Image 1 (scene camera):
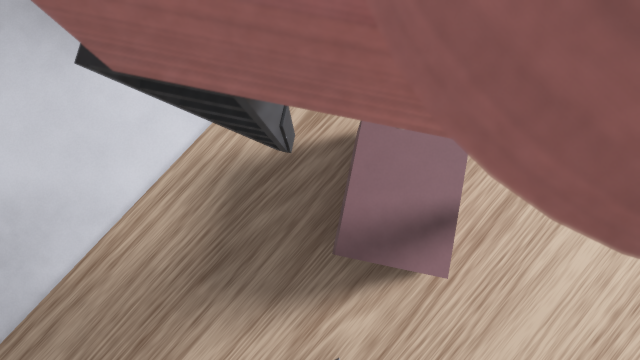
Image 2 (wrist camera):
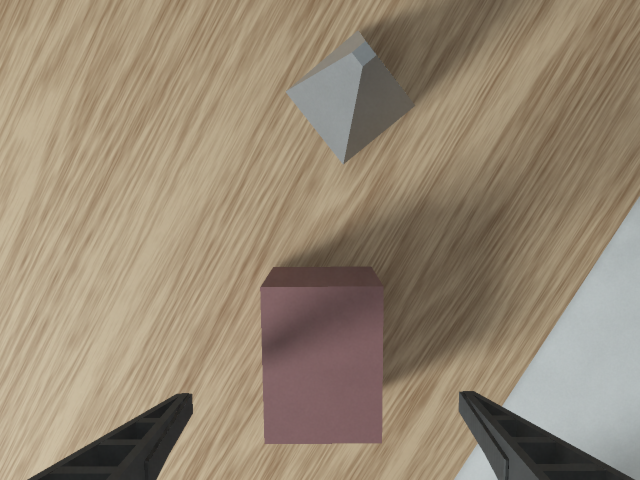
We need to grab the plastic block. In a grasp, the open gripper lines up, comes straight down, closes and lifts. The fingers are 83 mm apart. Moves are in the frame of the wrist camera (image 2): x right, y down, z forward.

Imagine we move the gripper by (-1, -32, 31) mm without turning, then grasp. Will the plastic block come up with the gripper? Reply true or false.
true

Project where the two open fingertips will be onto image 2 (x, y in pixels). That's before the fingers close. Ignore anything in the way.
(215, 290) and (430, 288)

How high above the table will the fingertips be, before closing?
13 mm
